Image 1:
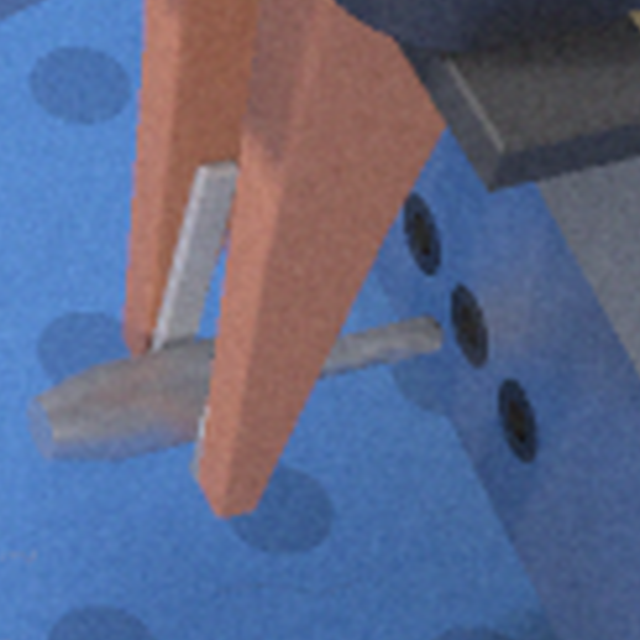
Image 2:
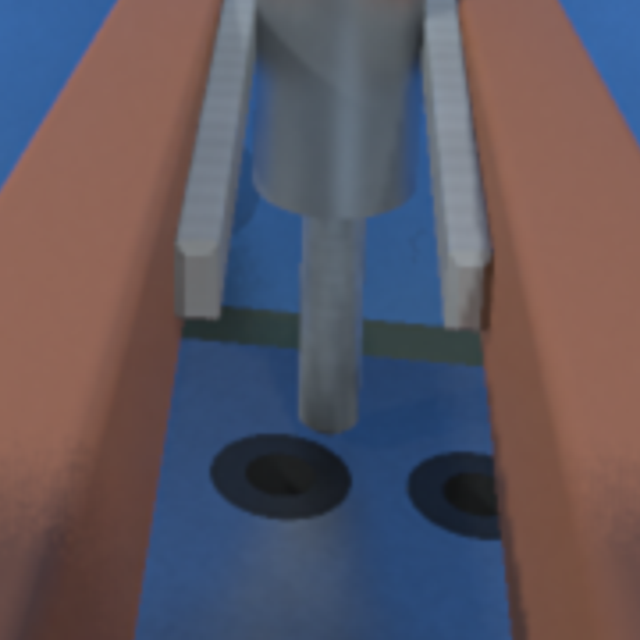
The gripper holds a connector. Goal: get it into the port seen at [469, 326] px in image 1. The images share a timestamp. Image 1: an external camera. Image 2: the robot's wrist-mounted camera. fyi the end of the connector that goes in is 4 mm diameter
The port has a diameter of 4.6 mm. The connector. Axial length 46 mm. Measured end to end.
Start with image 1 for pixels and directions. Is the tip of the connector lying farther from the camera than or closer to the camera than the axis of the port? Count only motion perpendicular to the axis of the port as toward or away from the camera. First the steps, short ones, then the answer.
Image 1: tip at (437, 331), port at (469, 326)
Image 2: tip at (328, 422), port at (280, 475)
Let g be the gap along the axis, d the offset away from image 1's camera, and s the offset downward in image 1
s ≈ -0.2 mm
In image 1 it looks 3.3 mm out along the axis: 0.93 g + 0.37 d = 3.3
In image 2 it looks 2.9 mm across the axis (right is positive): 0.54 d - 0.84 s = 2.9
Solving: g = 1.5 mm, d = 5.1 mm
Answer: Farther
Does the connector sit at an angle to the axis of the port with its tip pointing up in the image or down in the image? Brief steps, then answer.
Tip at (437, 331)
30 mm back along its center line: (180, 394)
If it were straight, that would be at (172, 388)
The difference has a component of 7.8 px down in the image
At about 9.58 px/mm, that's 7.8 / 9.58 = 0.8 mm
Its tail end leans asin(0.8 / 30) = 2° that way, so its tip points up in the image
Answer: Up
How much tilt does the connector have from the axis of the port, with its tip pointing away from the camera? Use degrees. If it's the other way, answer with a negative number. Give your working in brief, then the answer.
Tip at (437, 331)
30 mm back along its center line: (180, 394)
If it were straight, that would be at (172, 388)
The difference has a component of 5.3 px closer to the camera
At about 2.92 px/mm, that's 5.3 / 2.92 = 1.8 mm
Its tail end leans asin(1.8 / 30) = 3° that way, so its tip points farther from the camera
Answer: +3
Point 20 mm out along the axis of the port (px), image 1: (292, 364)
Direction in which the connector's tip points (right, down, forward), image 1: [0.95, -0.20, 0.25]
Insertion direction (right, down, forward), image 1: [0.97, -0.18, 0.19]
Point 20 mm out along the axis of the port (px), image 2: (303, 194)
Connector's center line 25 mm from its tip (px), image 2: (337, 76)
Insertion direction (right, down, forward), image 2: [-0.06, 0.95, 0.32]
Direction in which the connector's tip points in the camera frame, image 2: [0.00, 0.94, 0.35]
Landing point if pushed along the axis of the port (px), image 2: (326, 443)
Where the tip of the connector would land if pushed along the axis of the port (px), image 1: (451, 327)
